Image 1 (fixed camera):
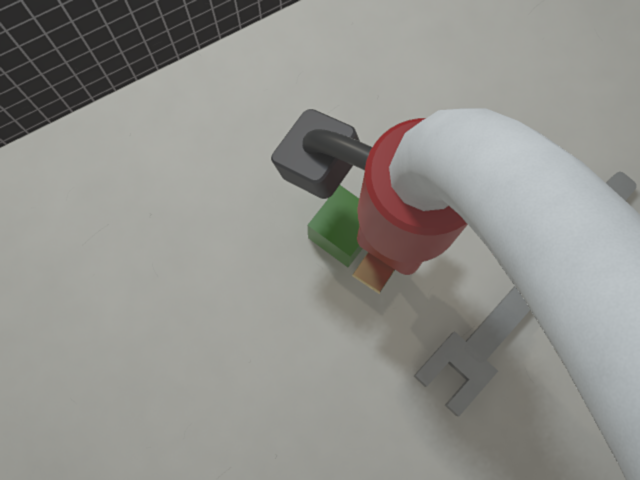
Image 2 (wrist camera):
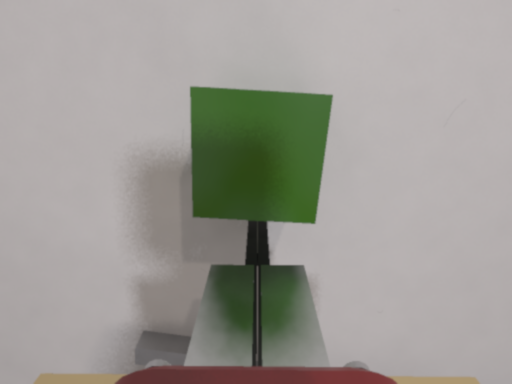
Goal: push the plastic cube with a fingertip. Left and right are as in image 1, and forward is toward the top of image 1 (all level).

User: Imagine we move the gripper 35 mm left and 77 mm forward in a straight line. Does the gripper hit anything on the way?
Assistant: Yes
